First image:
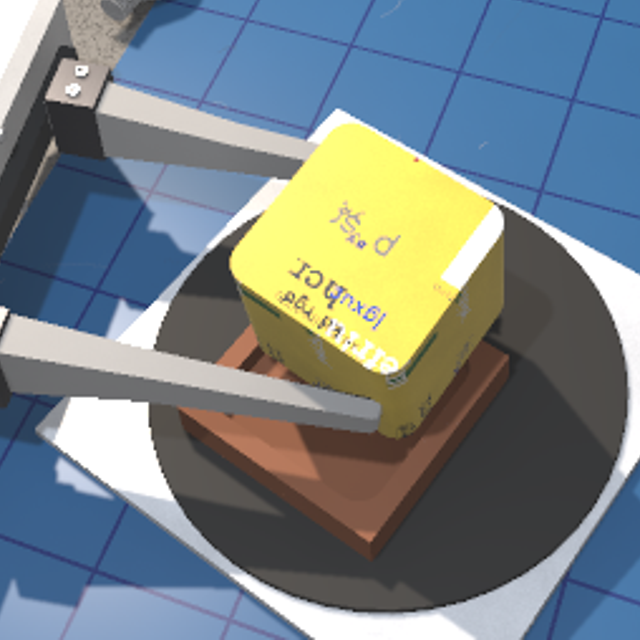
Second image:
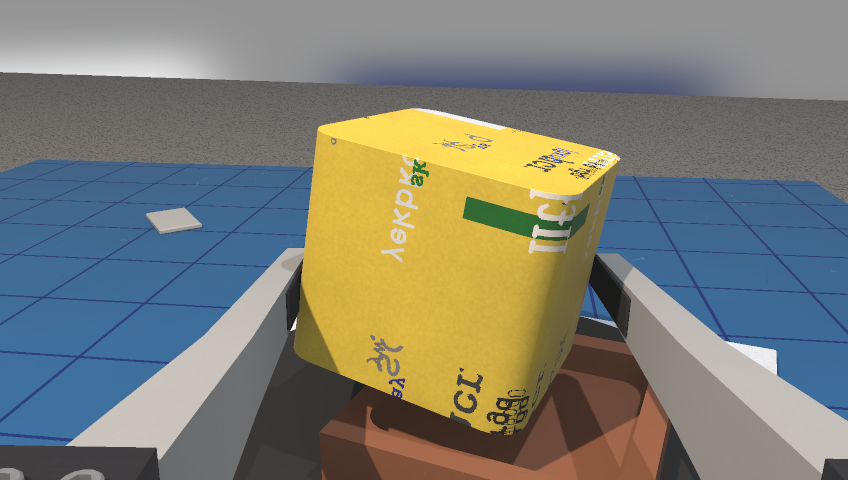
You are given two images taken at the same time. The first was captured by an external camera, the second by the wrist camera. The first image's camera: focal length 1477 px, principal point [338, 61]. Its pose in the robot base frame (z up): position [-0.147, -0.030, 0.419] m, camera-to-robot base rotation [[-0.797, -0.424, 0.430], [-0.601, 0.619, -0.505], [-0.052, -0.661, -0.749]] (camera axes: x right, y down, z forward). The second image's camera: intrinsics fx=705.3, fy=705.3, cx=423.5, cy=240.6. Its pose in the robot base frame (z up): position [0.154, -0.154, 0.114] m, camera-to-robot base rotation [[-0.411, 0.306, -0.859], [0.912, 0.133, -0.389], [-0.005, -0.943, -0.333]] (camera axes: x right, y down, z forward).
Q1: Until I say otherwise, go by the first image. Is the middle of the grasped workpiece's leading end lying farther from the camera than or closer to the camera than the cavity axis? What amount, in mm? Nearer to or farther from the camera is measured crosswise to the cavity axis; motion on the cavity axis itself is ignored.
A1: Farther, 16 mm
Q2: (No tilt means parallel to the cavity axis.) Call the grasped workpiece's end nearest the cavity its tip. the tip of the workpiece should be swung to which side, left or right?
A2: left
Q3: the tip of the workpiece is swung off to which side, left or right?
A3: right
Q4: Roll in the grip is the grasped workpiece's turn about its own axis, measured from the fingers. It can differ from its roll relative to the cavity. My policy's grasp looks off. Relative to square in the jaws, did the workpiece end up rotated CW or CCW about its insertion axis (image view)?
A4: CW
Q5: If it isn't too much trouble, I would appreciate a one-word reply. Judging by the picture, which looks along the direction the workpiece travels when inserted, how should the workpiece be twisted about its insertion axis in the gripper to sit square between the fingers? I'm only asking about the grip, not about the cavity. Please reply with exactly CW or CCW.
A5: CCW
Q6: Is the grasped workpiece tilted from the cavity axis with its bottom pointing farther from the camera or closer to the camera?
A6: Farther
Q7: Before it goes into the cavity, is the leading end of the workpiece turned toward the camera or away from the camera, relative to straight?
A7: away
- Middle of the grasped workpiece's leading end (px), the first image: [380, 317]
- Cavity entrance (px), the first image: [344, 381]
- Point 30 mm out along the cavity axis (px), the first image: [339, 329]
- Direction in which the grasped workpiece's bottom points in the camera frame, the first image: [0.09, 0.53, 0.84]
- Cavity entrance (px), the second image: [518, 389]
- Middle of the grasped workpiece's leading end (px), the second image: [441, 345]
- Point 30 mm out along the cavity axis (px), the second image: [523, 279]
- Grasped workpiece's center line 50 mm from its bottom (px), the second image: [477, 157]
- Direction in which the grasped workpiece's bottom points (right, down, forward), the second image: [-0.16, 0.93, 0.34]
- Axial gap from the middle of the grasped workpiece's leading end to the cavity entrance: 9 mm
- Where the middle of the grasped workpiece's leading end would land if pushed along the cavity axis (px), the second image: [441, 374]
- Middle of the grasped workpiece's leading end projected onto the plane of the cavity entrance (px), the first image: [381, 331]
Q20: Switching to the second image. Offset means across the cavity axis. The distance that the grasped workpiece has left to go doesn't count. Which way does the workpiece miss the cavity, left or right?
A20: left
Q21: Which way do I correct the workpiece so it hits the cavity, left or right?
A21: right
